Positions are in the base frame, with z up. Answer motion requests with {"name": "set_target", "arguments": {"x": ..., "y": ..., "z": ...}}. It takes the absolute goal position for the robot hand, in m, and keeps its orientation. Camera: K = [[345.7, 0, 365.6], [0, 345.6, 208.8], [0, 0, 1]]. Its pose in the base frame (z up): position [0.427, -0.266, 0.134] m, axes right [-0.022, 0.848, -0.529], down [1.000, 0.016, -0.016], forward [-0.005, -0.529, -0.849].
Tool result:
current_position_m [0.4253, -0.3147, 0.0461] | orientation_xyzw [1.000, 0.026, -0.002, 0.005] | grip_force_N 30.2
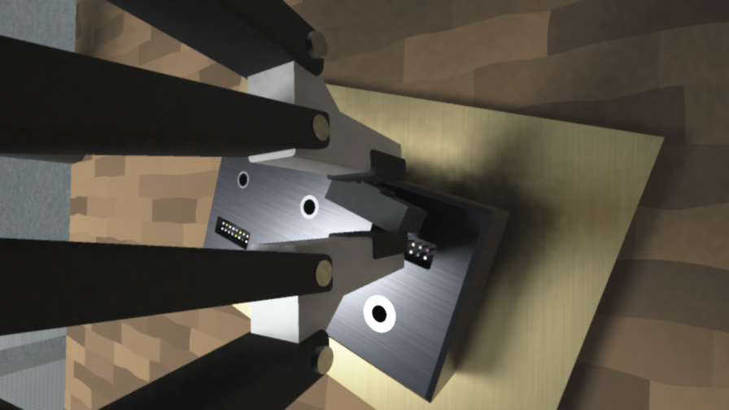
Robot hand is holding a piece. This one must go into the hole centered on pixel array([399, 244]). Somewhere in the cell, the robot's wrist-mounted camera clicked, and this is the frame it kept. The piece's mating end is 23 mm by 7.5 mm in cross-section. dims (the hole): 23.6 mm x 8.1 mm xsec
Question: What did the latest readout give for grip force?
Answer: 30.2 N

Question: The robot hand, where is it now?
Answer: [0.4253, -0.3147, 0.0461]

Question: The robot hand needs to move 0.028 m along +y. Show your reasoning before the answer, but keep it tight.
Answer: Now at [0.4253, -0.3147, 0.0461]
Move by [0.0000, 0.0280, 0.0000]
x: 0.4253 + 0.0000 = 0.4253
y: -0.3147 + 0.0280 = -0.2867
z: 0.0461 + 0.0000 = 0.0461
=> {"name": "set_target", "arguments": {"x": 0.4253, "y": -0.2867, "z": 0.0461}}
